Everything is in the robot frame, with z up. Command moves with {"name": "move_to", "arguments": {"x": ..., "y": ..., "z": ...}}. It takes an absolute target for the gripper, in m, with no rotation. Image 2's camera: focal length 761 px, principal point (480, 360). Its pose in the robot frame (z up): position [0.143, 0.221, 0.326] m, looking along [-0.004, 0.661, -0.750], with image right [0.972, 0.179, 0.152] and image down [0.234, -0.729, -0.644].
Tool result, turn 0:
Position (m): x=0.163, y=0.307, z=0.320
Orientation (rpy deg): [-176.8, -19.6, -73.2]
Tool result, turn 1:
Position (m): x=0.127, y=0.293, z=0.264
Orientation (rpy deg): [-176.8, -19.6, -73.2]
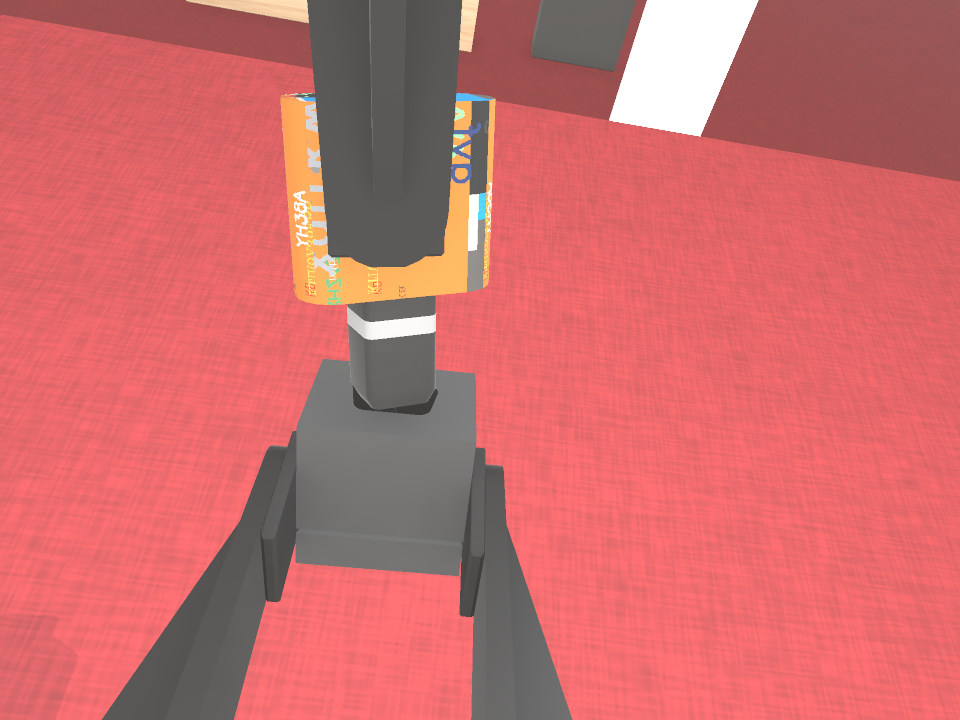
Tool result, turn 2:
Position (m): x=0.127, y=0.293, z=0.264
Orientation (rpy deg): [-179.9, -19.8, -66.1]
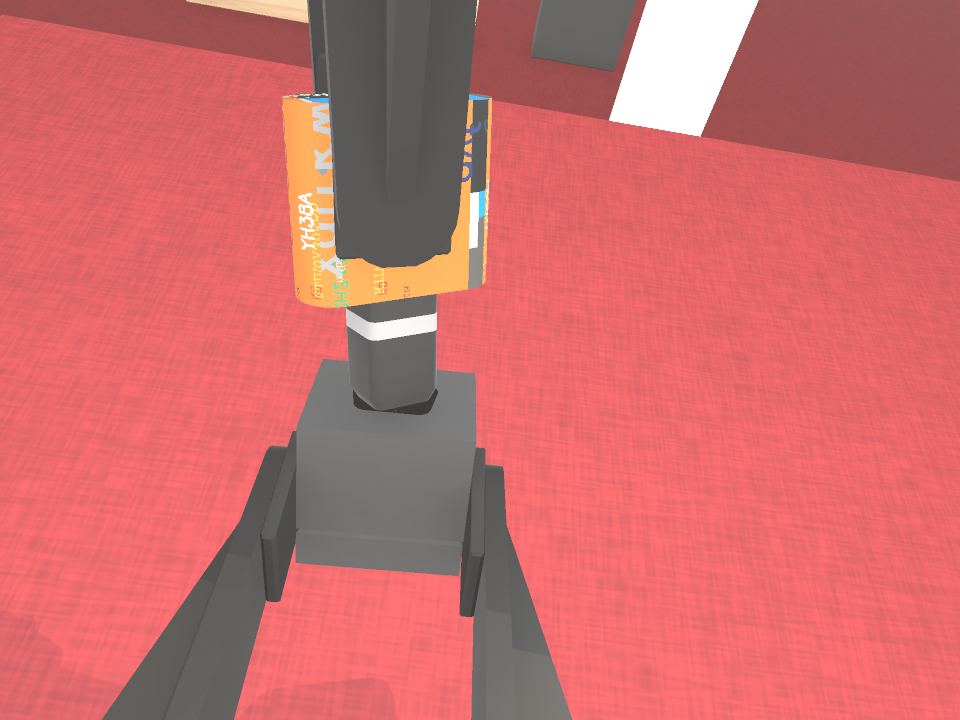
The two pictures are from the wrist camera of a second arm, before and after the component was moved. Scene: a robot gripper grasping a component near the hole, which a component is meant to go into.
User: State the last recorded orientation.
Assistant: [-179.9, -19.8, -66.1]
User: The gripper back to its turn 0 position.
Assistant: {"name": "move_to", "arguments": {"x": 0.163, "y": 0.307, "z": 0.320}}
